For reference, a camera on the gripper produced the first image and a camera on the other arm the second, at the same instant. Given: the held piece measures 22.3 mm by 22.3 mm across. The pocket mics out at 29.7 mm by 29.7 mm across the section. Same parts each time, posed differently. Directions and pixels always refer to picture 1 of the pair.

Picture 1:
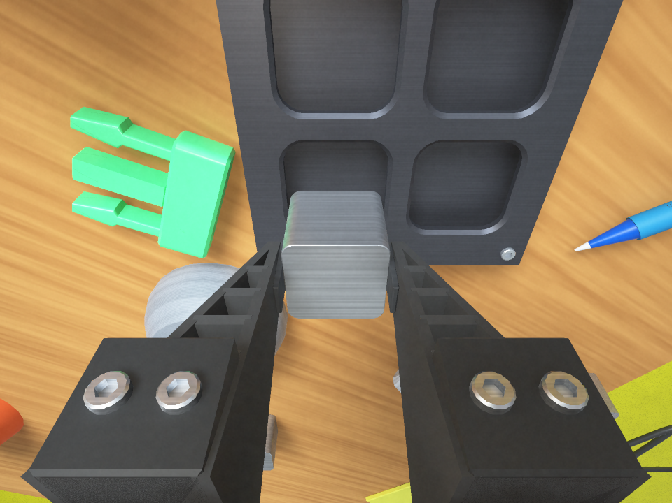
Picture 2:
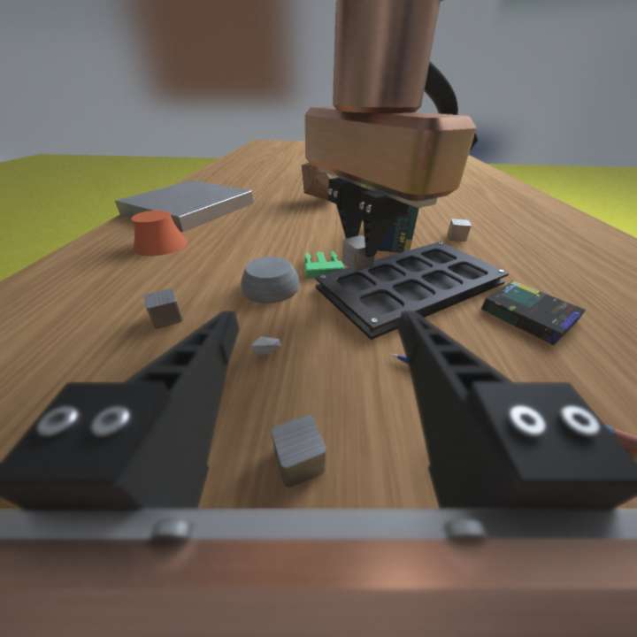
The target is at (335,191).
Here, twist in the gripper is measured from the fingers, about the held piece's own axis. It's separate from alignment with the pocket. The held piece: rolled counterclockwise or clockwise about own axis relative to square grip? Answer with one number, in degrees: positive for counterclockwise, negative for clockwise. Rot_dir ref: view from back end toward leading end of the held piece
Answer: 0
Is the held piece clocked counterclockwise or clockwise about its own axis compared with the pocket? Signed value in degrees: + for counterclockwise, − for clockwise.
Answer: 0
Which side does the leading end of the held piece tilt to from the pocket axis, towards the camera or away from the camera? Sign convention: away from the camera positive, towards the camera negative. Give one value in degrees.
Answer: 0
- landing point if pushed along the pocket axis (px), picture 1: (335,191)

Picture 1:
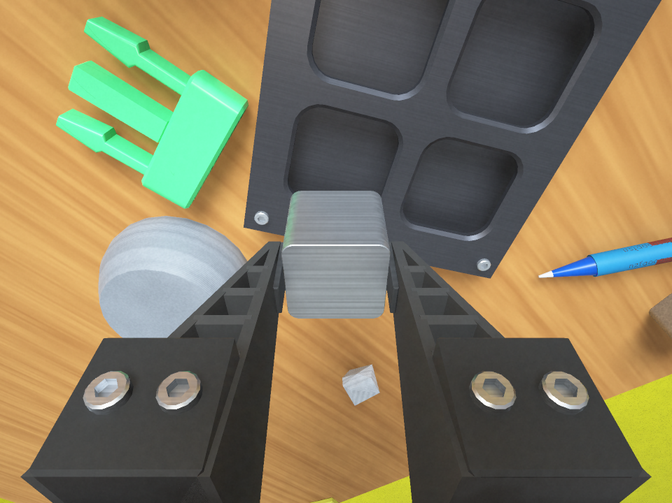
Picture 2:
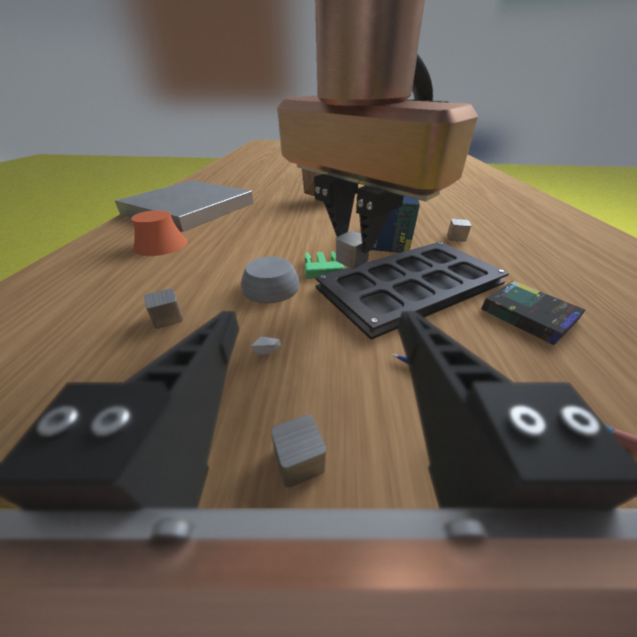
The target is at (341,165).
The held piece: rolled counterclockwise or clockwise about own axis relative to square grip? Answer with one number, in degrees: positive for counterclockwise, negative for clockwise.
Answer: 0
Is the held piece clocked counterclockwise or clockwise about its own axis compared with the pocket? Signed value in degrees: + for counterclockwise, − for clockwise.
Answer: 14
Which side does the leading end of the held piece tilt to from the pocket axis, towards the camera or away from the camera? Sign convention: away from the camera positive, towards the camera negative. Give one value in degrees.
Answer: -4
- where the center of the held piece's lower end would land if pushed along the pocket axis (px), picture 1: (337,186)

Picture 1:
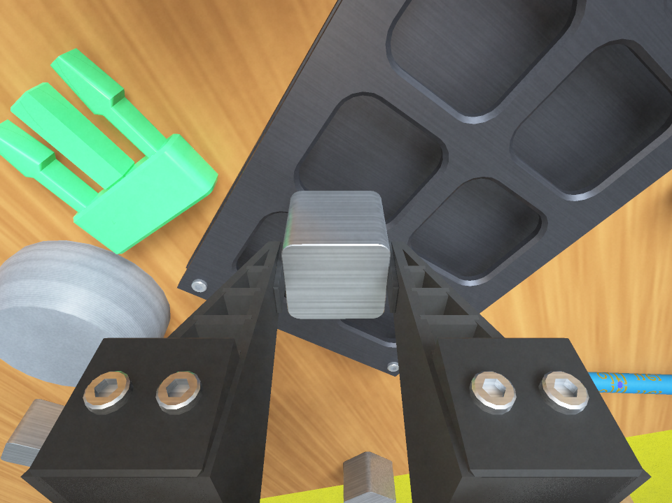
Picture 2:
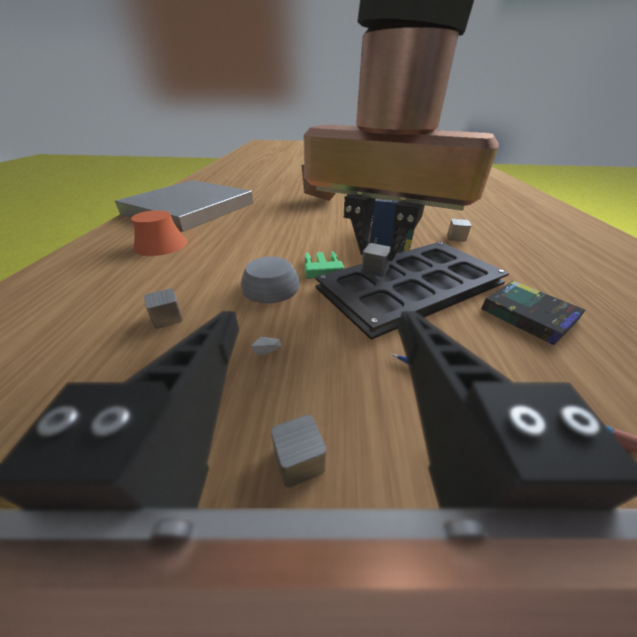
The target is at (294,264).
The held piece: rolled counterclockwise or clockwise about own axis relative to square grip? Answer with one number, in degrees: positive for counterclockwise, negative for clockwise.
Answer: 0
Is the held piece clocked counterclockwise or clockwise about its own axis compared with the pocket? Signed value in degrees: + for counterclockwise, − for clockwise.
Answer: 34
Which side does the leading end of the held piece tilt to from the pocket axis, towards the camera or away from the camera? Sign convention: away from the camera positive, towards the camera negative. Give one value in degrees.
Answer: 0
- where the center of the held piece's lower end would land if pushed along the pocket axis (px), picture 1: (335,214)

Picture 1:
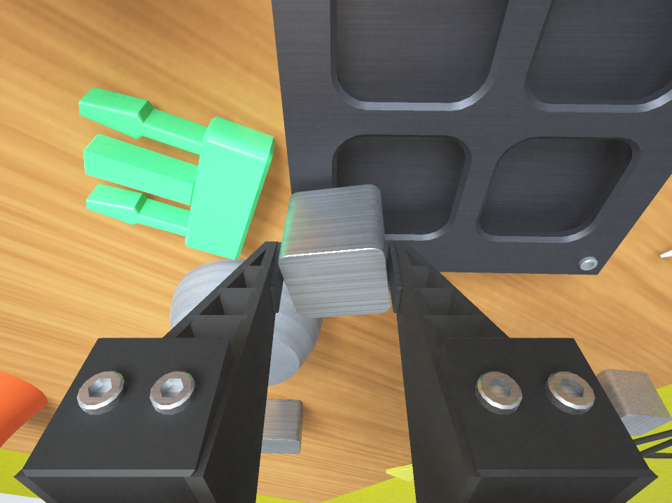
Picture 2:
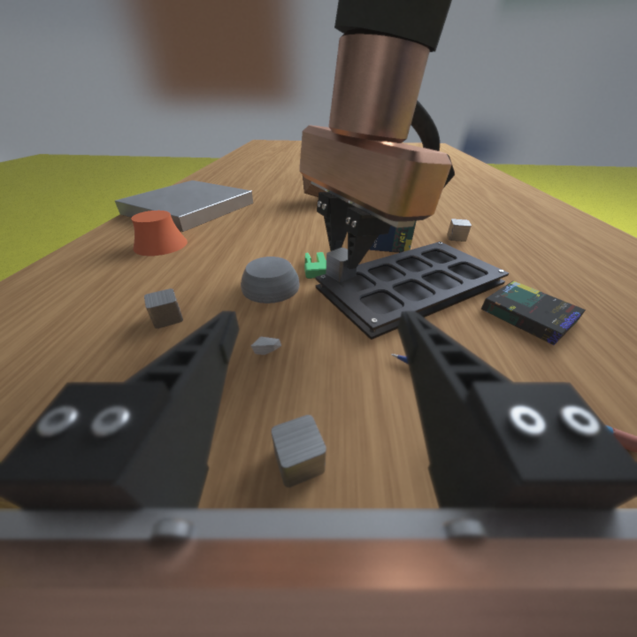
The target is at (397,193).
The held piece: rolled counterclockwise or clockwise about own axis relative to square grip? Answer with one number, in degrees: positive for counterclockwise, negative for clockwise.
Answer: 9
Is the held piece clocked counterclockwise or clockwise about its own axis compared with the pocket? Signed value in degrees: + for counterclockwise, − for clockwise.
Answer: 9
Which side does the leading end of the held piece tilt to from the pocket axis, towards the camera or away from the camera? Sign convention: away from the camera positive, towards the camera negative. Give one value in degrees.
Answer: 0
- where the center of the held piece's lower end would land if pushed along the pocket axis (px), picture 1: (339,216)
